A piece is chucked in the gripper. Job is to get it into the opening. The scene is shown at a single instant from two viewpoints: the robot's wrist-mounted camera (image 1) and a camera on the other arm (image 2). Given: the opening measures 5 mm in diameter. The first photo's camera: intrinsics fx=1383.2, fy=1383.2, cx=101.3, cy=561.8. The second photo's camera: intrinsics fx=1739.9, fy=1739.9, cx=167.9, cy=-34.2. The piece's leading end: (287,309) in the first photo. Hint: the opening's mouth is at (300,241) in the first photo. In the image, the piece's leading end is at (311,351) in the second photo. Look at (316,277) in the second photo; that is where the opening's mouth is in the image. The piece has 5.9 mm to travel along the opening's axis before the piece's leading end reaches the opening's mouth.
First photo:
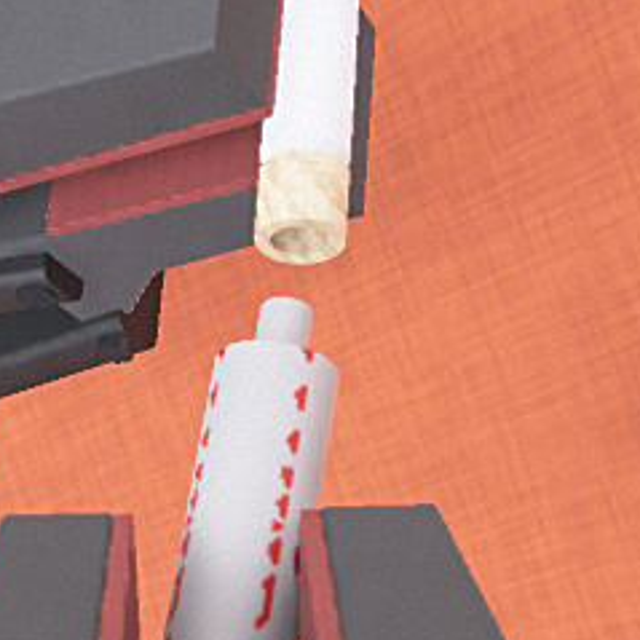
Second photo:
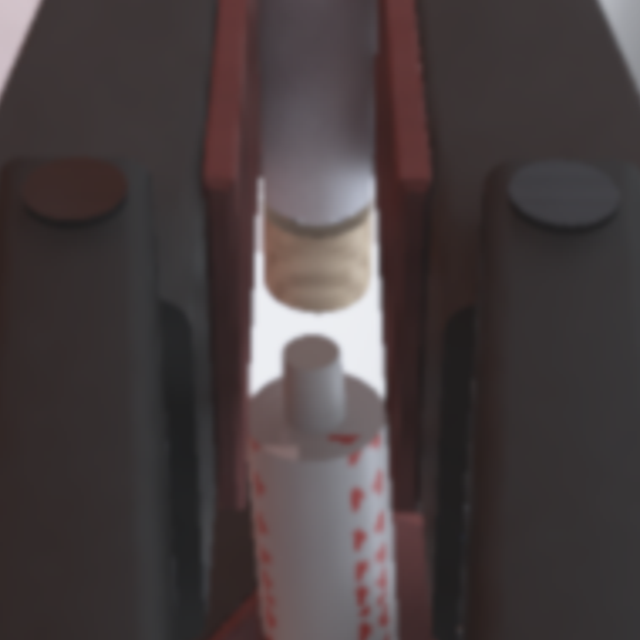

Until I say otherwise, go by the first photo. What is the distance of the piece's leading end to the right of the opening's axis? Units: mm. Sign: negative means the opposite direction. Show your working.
Tip at (287,309), opening at (300,241)
Gap along the axis ≈ 5.9 mm
Pushed straight in, it lands at (291,246)
Its miss has a component of 8.3 px to the left
Scale that way ≈ 11.89 px/mm
Offset = 8.3 / 11.89 = 0.7 mm
Final answer: -0.7
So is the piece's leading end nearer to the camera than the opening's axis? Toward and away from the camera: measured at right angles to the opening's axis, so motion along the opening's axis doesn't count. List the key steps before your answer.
The first photo: tip at (287,309), opening at (300,241)
The second photo: tip at (311,351), opening at (316,277)
Let g be the gap along the axis, d the offset away from the first photo's camera, and s the offset to the right in the first photo
s ≈ -0.7 mm
In the first photo it looks 5.6 mm out along the axis: 0.87 g + 0.5 d = 5.6
In the second photo it looks -0.4 mm across the axis (right is positive): -0.88 d - 0.48 s = -0.4
Solving: g = 6.0 mm, d = 0.8 mm
Final answer: no
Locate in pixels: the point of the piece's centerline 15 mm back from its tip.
(258,474)
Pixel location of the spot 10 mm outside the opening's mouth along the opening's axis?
(293,349)
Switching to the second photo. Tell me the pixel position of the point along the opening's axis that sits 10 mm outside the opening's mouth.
(316,384)
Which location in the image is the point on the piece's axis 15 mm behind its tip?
(321,513)
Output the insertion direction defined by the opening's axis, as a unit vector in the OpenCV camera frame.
[-0.04, -0.87, -0.50]
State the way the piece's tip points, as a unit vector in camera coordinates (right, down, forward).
[-0.09, -0.90, -0.42]
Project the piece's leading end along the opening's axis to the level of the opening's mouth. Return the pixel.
(310,287)
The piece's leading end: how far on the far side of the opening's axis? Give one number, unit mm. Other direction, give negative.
-1.0
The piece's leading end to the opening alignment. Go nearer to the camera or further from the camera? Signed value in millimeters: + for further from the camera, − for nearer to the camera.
1.0
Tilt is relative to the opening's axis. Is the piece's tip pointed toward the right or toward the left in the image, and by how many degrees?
Toward the left, 3°
